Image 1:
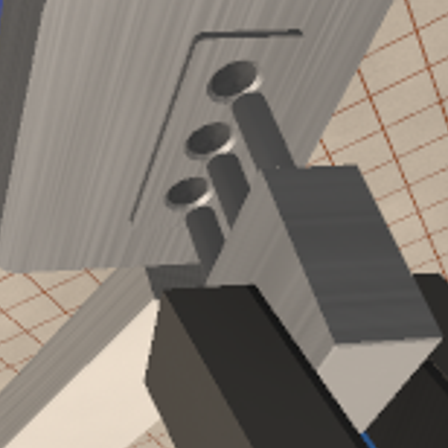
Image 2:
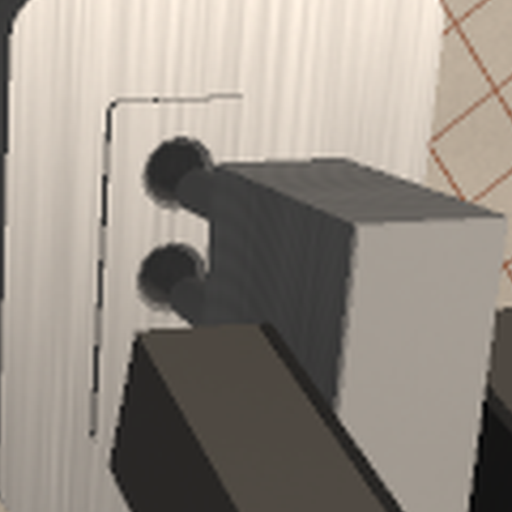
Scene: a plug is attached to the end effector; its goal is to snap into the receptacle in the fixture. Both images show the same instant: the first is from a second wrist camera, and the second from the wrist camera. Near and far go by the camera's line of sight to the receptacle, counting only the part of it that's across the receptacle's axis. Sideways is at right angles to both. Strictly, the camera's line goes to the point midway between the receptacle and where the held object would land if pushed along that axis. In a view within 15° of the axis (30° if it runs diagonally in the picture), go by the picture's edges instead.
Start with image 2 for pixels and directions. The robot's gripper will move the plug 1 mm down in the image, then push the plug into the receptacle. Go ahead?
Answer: No. That move goes the wrong way. Shift the plug 1 mm up in the image. Then slide it straight in.

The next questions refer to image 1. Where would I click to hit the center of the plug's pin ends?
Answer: (222, 163)

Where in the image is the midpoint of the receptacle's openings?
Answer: (210, 141)

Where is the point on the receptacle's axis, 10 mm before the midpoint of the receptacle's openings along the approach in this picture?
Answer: (229, 189)

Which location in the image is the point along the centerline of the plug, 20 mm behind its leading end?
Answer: (263, 266)

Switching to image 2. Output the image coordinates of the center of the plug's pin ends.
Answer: (189, 296)

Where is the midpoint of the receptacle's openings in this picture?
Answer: (171, 277)

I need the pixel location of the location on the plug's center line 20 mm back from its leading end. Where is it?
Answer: (268, 349)

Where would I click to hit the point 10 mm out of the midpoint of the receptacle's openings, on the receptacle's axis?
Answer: (206, 301)

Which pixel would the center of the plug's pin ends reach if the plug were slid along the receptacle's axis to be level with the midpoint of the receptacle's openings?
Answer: (170, 284)

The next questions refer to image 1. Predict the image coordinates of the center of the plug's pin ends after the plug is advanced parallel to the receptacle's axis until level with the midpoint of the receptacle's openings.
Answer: (212, 138)
